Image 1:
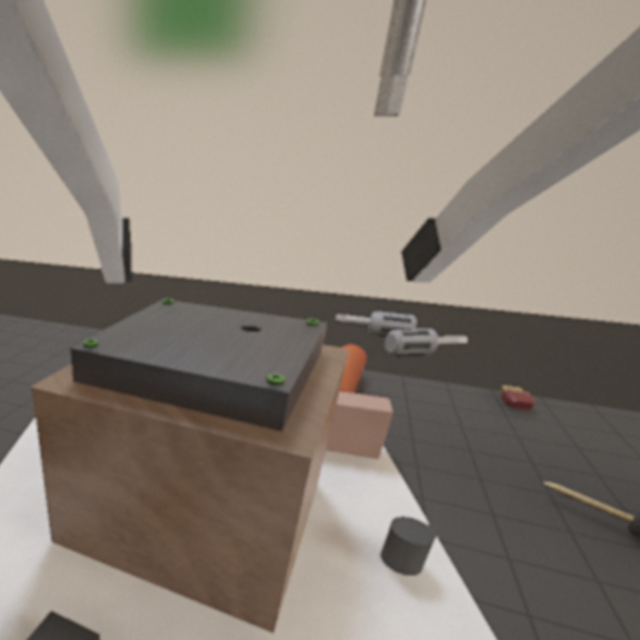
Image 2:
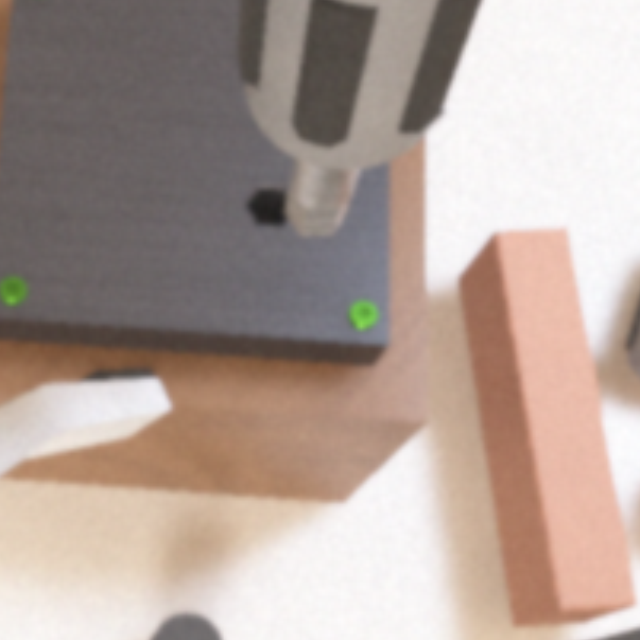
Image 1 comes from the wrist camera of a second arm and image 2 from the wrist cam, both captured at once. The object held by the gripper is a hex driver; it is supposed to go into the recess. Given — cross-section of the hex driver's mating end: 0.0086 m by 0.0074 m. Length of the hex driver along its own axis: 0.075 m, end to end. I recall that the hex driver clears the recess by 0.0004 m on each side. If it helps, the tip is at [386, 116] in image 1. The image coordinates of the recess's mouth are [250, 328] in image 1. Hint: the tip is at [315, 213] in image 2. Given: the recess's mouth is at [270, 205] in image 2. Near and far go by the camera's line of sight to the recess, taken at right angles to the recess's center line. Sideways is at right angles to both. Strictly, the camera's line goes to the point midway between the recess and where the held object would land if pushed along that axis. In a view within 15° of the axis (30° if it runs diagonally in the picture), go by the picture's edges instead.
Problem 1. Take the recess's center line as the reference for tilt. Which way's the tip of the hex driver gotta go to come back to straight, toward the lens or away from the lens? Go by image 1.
Toward
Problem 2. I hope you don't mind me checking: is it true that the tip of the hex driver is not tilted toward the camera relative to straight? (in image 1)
Yes
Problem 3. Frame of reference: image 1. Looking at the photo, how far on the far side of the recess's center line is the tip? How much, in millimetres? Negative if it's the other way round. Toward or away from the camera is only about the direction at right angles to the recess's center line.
-9.8
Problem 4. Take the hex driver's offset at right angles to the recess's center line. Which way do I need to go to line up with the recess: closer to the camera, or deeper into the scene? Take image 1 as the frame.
Deeper into the scene.
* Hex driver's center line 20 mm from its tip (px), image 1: [403, 31]
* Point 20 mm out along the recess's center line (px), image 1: [256, 279]
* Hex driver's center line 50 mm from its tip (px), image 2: [358, 16]
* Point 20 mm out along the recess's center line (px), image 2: [287, 160]
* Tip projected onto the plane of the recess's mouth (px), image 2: [241, 370]
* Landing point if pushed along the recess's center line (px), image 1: [336, 345]
